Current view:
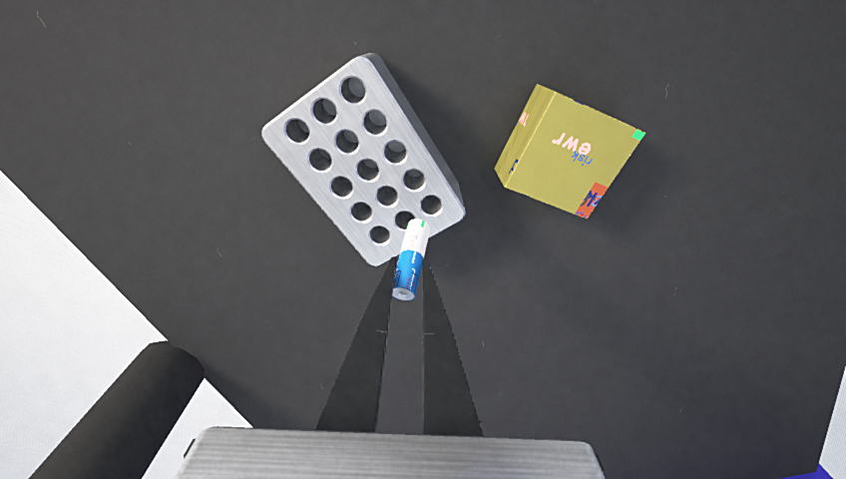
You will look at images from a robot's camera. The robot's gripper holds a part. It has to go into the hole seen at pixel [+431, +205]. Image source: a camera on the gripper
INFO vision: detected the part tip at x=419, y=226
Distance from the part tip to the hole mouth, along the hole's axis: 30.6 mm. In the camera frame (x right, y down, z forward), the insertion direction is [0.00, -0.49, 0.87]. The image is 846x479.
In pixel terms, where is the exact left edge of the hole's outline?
x=420, y=206
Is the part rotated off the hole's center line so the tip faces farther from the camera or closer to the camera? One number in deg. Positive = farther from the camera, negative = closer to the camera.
-22
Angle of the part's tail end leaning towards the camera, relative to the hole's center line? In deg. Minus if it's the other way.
-22
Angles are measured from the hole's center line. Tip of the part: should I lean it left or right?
Left.
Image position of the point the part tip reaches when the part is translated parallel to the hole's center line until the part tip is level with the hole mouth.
x=419, y=206
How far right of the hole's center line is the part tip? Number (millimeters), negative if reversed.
-8
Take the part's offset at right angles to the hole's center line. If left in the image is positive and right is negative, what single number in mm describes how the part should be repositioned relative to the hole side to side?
-8 mm
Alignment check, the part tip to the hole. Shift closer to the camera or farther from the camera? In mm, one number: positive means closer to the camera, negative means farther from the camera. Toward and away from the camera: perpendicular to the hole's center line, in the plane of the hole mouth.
0
